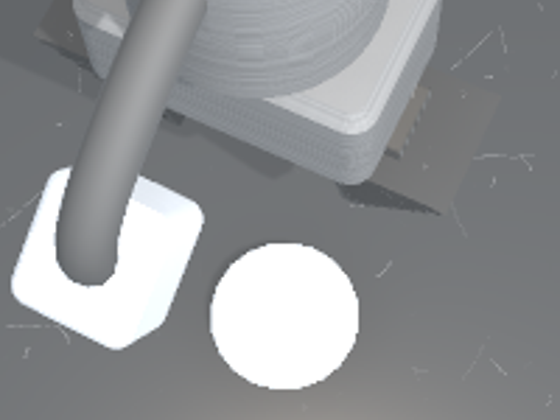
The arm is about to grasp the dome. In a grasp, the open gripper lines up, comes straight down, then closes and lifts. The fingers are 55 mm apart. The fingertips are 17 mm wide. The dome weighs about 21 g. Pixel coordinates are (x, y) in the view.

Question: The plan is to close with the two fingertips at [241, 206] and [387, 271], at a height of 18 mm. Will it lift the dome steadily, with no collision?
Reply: No.
